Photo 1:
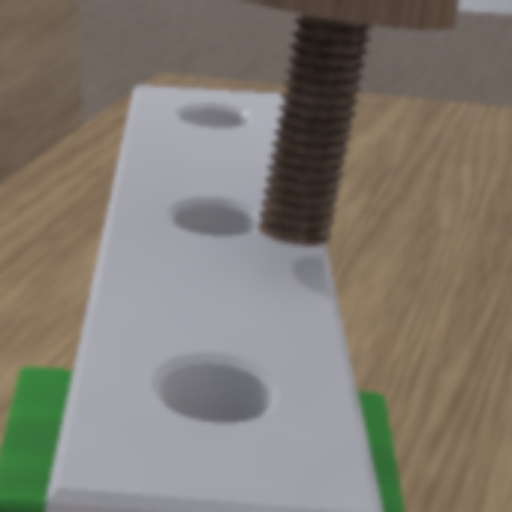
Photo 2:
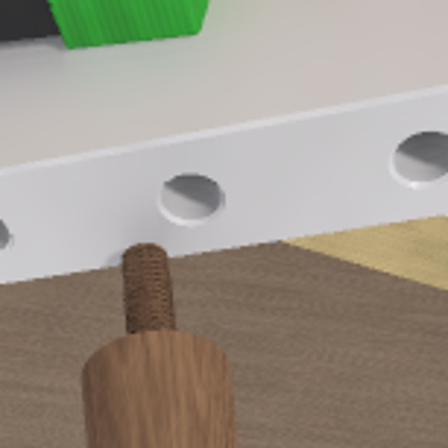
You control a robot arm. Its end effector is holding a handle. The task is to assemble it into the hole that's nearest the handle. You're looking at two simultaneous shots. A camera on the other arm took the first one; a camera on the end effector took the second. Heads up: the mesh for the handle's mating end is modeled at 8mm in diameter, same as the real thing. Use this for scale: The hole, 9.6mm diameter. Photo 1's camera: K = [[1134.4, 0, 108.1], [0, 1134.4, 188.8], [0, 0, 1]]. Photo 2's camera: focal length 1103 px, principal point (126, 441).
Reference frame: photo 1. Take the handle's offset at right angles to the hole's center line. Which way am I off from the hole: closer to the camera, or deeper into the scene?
Closer to the camera.
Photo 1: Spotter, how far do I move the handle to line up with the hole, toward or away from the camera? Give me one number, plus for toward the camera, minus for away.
-9.1 mm
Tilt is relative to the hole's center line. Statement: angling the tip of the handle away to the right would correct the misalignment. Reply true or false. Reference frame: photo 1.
true
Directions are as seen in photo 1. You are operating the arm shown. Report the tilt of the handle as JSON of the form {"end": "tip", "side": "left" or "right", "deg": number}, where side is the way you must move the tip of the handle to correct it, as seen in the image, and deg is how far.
{"end": "tip", "side": "right", "deg": 5}
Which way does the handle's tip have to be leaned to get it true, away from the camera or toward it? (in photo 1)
Away
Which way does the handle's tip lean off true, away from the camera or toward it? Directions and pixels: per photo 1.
Toward
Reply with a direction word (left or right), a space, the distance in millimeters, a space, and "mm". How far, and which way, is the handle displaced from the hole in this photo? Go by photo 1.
right 8.7 mm
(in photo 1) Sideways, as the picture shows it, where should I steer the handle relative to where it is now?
Further left
